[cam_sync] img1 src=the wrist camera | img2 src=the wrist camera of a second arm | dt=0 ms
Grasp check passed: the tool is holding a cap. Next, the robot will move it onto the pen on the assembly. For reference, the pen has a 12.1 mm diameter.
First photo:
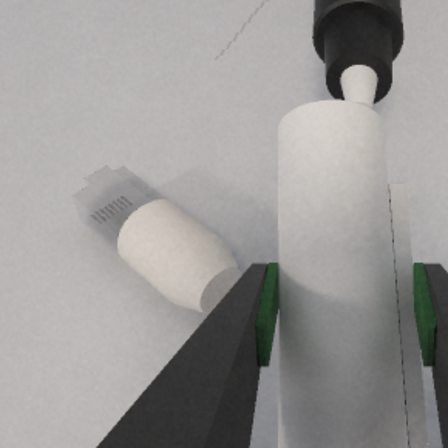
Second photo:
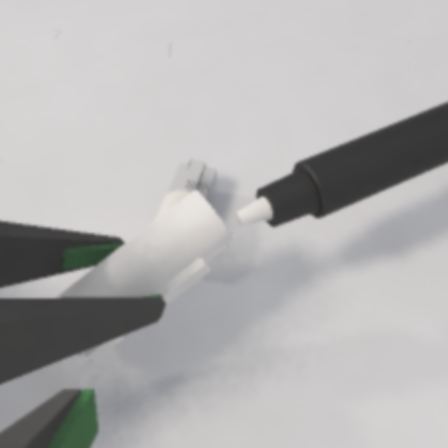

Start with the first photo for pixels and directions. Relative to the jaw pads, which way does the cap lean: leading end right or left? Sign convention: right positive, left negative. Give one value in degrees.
-2
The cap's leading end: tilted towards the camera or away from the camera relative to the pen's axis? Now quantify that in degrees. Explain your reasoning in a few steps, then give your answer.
If it were straight, the cap would be seen about 39° from end-on
It's seen about 59° from end-on
Its tail end leans 59 - 39 = 20° away from the camera, so its leading end points towards the camera
Answer: towards, 20 degrees
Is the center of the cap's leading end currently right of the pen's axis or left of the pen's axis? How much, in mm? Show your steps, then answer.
Leading end at (331, 128), pen at (359, 111)
Gap along the axis ≈ 4.3 mm
Pushed straight on, it lands at (331, 110)
Its miss has a component of 28.3 px left
Scale that way ≈ 6.43 px/mm
Offset = 28.3 / 6.43 = 4.4 mm
Answer: left, 4.4 mm
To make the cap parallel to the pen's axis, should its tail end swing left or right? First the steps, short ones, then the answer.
Leading end at (331, 128)
30 mm back along its center line: (338, 319)
If it were straight, that would be at (327, 281)
The difference has a component of 10.1 px right
At about 7.79 px/mm, that's 10.1 / 7.79 = 1.3 mm
Its tail end leans asin(1.3 / 30) = 2° that way, so its leading end points left
Answer: left
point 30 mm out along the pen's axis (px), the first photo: (362, 255)
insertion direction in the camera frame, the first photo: [0.00, -0.69, 0.72]
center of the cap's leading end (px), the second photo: (215, 215)
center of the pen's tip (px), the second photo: (238, 219)
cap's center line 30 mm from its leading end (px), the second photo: (121, 287)
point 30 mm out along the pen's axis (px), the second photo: (129, 265)
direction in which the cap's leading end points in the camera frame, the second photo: [0.78, -0.62, 0.10]
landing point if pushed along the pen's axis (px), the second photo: (230, 209)
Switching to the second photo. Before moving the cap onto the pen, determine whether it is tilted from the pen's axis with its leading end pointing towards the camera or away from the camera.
towards
